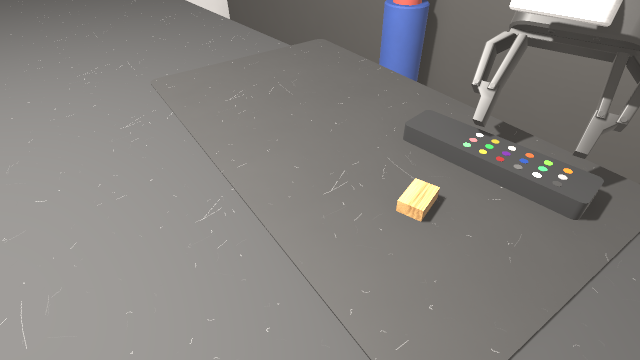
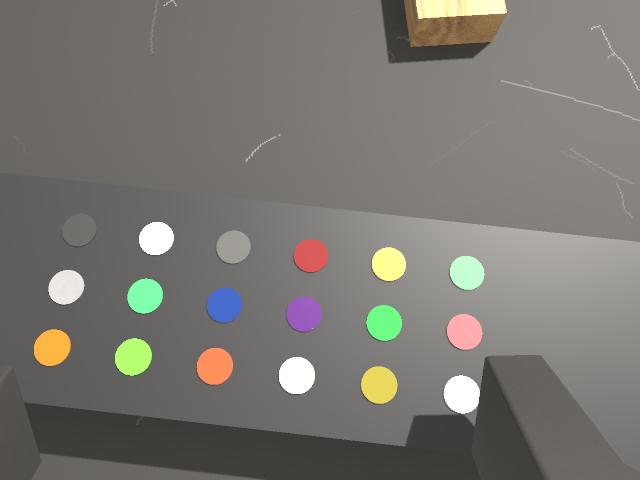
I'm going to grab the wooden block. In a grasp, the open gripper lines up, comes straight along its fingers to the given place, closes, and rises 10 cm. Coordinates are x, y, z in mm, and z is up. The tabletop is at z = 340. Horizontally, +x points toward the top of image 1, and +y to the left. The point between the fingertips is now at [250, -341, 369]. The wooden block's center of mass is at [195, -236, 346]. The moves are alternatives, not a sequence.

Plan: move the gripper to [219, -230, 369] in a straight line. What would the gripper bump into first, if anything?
Nothing

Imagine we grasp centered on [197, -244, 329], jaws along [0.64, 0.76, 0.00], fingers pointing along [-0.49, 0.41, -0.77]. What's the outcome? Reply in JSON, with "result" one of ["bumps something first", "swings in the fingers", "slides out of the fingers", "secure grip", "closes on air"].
{"result": "bumps something first"}

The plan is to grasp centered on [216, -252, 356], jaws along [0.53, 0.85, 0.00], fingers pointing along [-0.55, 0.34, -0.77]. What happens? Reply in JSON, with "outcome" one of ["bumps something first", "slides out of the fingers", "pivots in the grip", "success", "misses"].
{"outcome": "misses"}
